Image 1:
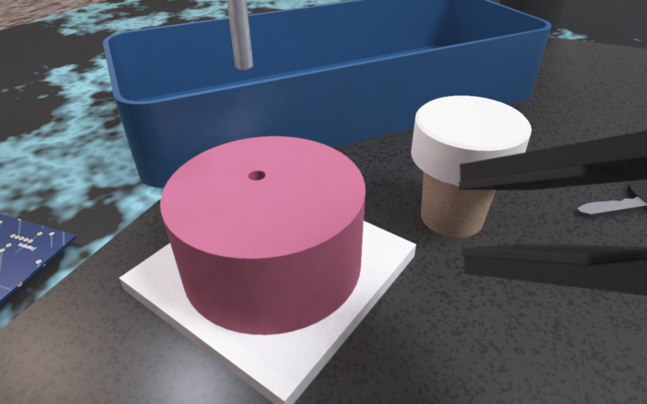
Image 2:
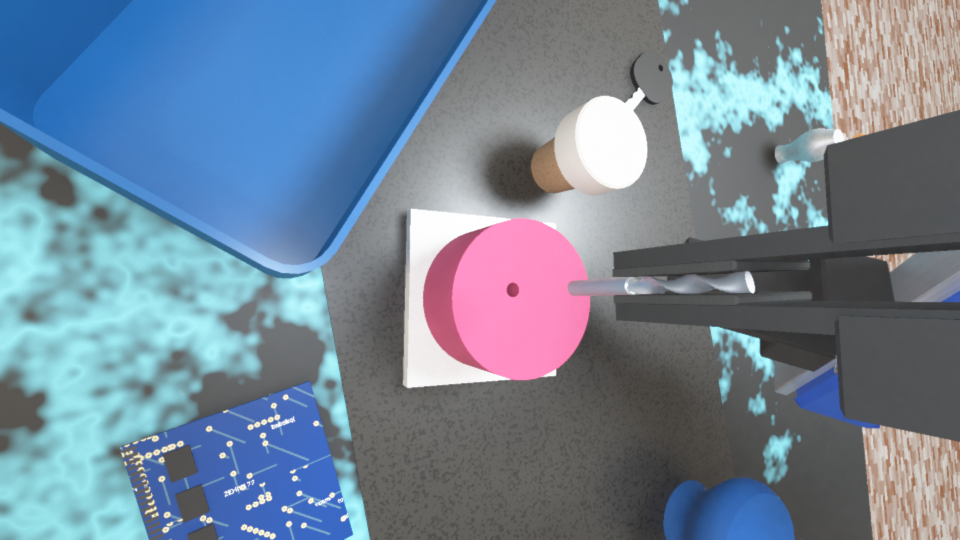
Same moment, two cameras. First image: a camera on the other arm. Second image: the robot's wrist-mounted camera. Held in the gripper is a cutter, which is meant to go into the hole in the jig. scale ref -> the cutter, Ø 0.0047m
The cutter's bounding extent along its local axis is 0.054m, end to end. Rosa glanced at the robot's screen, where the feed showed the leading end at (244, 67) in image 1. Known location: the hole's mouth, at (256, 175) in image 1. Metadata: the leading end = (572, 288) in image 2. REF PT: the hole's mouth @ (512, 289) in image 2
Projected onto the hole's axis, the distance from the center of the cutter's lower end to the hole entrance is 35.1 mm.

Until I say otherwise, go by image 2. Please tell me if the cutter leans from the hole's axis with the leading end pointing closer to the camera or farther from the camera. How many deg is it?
Farther, 0.1°
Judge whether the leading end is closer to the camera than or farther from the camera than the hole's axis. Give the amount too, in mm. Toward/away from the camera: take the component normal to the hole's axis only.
Farther, 0.3 mm
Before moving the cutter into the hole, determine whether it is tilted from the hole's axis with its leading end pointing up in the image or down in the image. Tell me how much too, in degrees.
Down, 0.4°
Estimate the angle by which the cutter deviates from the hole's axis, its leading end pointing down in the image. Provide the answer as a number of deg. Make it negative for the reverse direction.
0.4
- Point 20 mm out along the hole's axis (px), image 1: (249, 118)
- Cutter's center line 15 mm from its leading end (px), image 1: (237, 8)
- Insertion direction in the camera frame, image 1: [0.01, 0.79, 0.62]
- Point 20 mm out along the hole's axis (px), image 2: (543, 289)
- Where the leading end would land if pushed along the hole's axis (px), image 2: (513, 289)
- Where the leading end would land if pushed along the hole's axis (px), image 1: (257, 175)
